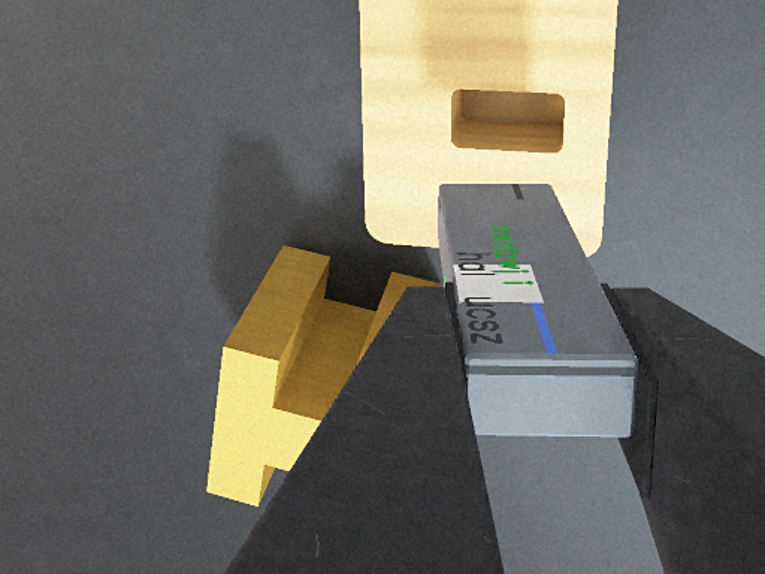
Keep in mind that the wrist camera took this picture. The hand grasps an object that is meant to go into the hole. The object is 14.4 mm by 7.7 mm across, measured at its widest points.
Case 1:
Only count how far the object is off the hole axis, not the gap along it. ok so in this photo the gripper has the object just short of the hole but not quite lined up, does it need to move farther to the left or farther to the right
farther to the left

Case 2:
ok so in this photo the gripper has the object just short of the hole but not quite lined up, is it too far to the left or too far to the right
too far to the right

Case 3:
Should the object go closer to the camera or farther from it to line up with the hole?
Closer

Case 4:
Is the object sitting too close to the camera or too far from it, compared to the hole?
Too far

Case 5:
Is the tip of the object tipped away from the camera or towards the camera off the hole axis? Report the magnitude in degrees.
away, 10 degrees

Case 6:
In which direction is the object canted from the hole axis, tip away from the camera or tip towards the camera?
away

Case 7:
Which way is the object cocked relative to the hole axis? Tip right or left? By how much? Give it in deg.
left, 9 degrees

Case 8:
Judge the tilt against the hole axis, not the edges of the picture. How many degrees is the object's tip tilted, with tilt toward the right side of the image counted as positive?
-9°

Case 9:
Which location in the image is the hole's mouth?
(506,121)

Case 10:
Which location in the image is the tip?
(494,211)

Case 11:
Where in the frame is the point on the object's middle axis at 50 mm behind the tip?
(549,395)

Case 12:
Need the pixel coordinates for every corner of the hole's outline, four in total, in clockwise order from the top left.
(451,88), (565,93), (562,154), (451,147)

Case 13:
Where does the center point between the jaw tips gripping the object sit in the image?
(524,331)

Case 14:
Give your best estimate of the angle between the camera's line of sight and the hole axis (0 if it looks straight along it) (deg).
22 degrees

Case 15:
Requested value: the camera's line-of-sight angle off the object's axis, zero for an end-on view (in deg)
19 degrees

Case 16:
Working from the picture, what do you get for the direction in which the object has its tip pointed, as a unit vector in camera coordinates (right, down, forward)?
[0.06, -0.26, 0.96]

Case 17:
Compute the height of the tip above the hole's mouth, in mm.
18 mm

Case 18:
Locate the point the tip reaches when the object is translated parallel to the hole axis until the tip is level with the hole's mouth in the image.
(507,156)

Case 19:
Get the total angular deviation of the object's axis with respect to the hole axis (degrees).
13 degrees
